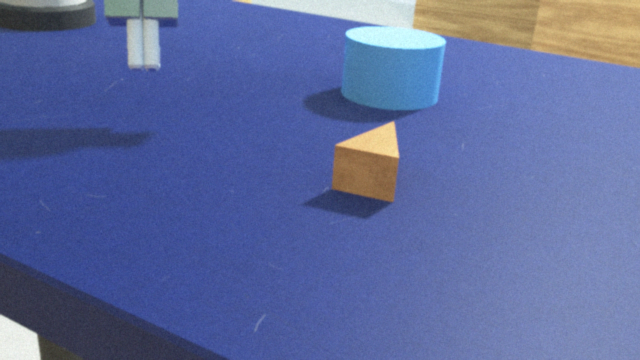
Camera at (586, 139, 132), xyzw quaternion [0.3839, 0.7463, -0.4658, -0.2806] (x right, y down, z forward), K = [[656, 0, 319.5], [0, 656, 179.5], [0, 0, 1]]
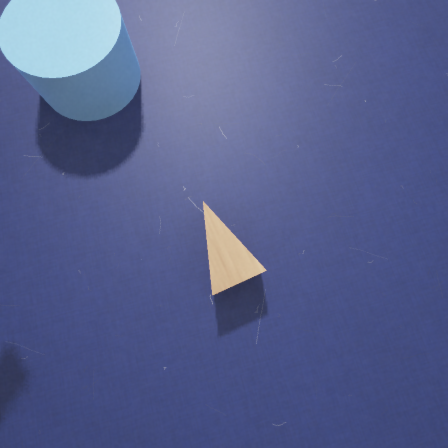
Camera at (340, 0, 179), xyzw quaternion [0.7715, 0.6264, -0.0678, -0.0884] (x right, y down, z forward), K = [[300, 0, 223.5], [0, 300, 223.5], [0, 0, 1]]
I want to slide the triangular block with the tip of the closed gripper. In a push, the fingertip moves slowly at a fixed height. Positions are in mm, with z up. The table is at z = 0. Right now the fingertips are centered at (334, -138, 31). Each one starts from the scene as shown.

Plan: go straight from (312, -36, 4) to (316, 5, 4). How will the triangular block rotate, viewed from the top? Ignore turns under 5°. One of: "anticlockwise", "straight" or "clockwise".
clockwise

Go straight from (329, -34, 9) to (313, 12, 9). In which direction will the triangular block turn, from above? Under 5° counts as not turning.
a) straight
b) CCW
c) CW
c

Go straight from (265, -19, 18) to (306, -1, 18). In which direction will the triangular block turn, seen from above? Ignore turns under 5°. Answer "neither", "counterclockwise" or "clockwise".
clockwise

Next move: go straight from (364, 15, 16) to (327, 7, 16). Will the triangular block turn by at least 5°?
No.

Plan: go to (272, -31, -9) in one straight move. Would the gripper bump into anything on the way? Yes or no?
Yes
